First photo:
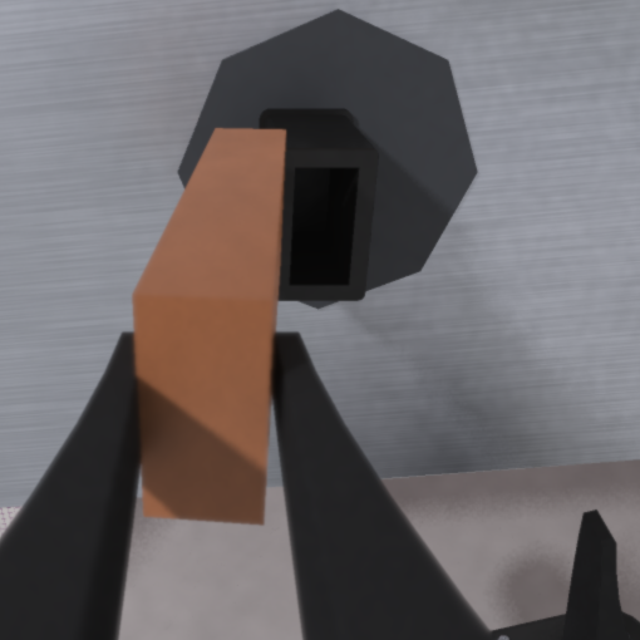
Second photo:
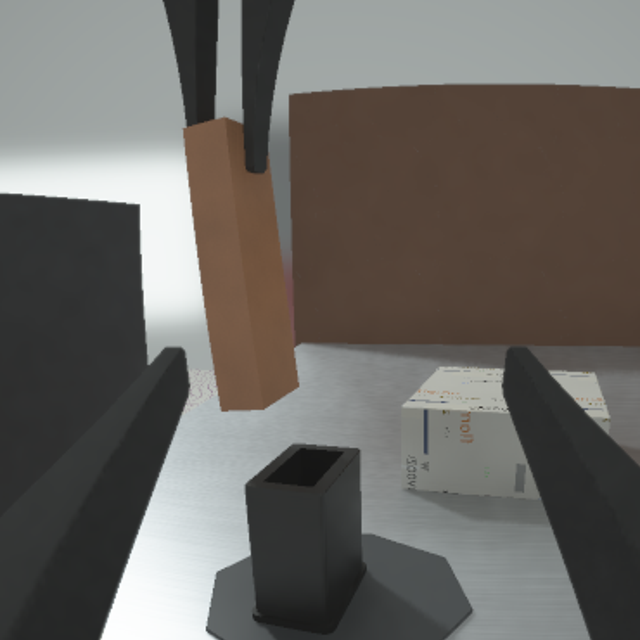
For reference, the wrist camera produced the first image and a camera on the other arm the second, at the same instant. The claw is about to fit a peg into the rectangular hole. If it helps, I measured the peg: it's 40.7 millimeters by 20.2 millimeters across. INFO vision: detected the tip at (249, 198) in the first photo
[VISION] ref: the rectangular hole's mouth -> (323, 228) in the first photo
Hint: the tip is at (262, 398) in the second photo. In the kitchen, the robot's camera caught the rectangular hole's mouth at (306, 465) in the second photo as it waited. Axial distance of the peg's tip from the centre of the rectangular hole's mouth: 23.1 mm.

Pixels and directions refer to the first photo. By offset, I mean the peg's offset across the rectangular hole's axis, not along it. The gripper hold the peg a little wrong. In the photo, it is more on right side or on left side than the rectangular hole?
Left side

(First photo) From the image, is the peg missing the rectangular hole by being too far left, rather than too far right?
Yes

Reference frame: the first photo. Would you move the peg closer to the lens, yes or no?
No

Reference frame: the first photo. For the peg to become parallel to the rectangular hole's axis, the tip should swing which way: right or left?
Left

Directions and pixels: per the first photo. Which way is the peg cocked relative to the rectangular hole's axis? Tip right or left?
Right
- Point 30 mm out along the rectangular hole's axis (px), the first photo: (336, 260)
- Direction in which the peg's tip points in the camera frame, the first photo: [0.11, -0.44, 0.89]
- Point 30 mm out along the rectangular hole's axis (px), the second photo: (303, 395)
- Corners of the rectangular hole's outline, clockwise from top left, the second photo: (262, 481), (300, 447), (344, 451), (313, 487)
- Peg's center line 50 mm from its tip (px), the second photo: (245, 286)
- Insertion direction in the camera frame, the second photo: [0.02, 0.99, 0.16]
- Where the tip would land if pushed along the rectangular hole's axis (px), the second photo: (265, 447)
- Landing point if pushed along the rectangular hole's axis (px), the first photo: (245, 178)

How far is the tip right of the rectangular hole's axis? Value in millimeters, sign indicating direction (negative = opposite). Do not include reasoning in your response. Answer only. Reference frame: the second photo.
-17.3

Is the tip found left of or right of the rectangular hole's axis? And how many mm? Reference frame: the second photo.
Left, 17.3 mm
